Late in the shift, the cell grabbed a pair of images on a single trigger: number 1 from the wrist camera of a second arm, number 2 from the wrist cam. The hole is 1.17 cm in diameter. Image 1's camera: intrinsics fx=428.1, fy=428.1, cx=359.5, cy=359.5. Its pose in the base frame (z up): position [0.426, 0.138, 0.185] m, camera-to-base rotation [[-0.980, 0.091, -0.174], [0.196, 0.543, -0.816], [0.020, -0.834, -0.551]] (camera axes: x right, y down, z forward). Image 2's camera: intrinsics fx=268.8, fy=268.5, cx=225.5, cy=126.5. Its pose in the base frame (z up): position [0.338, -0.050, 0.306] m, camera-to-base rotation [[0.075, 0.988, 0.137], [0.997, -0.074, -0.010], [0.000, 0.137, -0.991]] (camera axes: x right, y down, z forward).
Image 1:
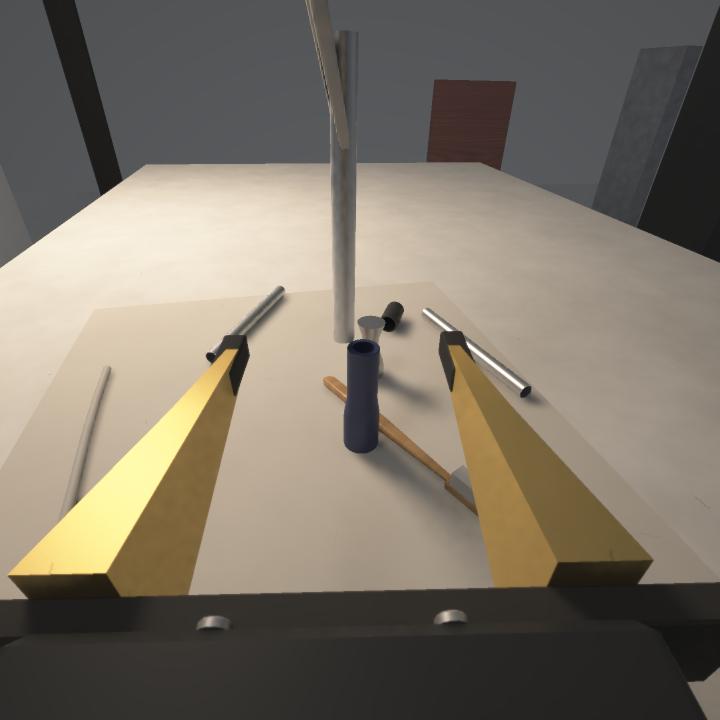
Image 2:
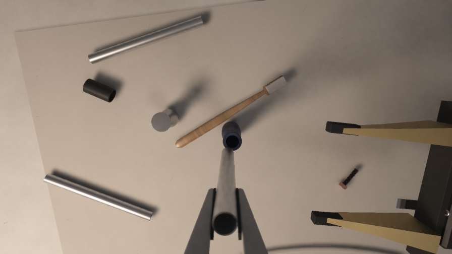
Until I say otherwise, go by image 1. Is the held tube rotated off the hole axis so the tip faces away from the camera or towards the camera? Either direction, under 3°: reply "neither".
neither
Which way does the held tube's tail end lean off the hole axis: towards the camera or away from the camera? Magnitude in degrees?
1° away
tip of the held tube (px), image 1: (343, 338)
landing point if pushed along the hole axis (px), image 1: (343, 343)
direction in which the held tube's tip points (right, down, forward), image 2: [0.02, -0.14, 0.99]
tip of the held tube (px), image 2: (227, 153)
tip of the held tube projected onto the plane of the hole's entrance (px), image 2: (227, 152)
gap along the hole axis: 3.3 mm
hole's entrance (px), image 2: (232, 141)
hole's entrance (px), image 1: (363, 347)
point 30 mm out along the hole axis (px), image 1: (365, 294)
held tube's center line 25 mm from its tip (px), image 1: (343, 294)
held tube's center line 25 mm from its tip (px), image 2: (227, 160)
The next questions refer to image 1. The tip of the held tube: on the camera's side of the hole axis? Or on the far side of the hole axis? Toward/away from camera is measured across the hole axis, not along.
far side
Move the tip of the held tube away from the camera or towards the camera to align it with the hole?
towards
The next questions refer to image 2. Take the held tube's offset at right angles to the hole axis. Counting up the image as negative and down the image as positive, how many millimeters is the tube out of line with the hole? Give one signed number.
+10.0 mm
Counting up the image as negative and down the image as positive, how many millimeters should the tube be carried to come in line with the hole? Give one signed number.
-10.0 mm
